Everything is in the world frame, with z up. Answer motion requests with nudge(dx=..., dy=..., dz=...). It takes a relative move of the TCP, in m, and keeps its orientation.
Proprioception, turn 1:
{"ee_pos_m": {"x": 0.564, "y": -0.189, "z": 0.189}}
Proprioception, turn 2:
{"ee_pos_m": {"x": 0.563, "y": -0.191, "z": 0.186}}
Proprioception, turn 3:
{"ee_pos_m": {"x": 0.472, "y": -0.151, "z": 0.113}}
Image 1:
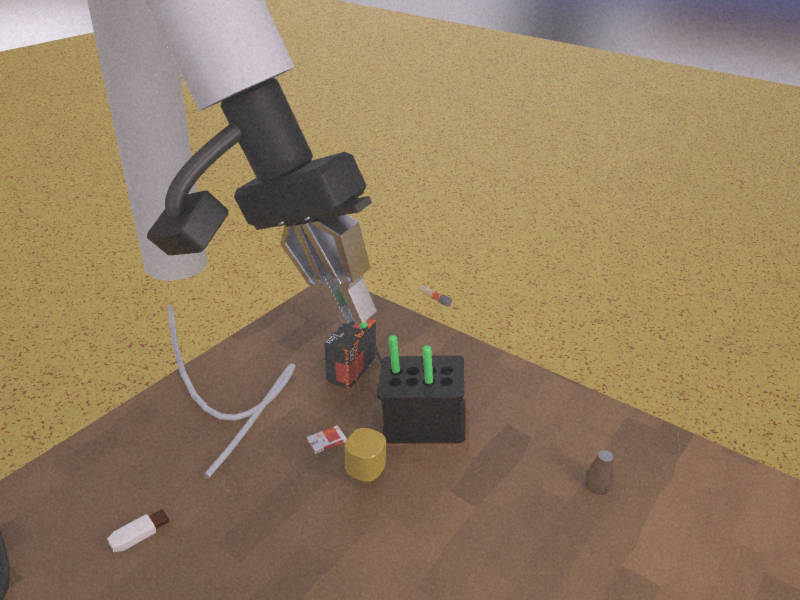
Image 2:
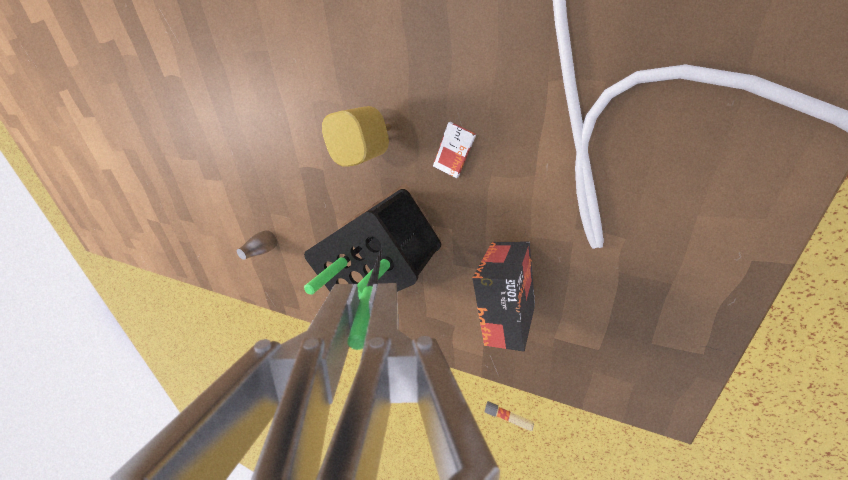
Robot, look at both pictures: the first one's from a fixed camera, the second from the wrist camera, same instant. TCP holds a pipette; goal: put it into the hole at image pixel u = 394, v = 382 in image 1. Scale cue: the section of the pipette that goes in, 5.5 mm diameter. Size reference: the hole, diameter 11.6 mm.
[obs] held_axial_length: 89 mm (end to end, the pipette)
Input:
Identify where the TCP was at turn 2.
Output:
{"x": 0.563, "y": -0.191, "z": 0.186}
